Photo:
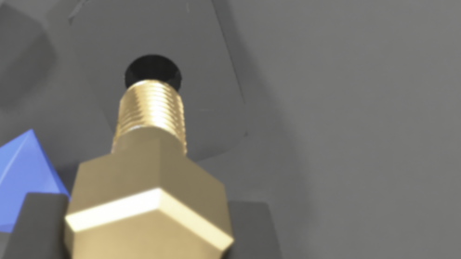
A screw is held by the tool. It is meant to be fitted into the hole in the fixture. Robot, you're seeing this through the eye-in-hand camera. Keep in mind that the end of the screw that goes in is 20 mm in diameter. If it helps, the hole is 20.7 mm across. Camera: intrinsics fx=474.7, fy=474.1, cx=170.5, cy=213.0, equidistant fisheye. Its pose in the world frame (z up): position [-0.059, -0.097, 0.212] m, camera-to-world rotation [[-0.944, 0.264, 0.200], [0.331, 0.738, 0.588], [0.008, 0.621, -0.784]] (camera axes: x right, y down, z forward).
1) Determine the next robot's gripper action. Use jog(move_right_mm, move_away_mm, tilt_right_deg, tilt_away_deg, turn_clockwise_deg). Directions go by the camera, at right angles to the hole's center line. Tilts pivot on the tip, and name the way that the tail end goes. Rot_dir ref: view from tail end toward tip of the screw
jog(0.0, 0.0, 0, 0, 0)

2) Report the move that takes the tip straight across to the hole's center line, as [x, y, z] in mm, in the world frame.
[0.0, 0.0, 0.0]

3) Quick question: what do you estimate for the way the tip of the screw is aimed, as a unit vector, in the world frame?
[0.00, 0.00, -1.00]

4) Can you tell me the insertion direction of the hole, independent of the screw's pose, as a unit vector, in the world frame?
[0.00, 0.00, -1.00]

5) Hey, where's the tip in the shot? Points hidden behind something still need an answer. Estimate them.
[151, 107]

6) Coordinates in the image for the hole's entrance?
[152, 81]

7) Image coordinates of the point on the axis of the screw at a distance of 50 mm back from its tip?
[146, 204]

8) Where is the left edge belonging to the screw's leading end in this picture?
[122, 106]

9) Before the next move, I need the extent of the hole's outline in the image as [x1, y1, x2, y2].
[123, 54, 182, 107]

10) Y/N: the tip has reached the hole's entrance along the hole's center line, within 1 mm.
no

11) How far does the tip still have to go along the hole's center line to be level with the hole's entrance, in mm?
22 mm

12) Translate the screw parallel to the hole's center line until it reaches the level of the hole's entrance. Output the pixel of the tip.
[152, 81]

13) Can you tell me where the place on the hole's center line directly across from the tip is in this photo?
[151, 107]

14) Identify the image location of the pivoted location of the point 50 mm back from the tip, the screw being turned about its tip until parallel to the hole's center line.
[145, 204]
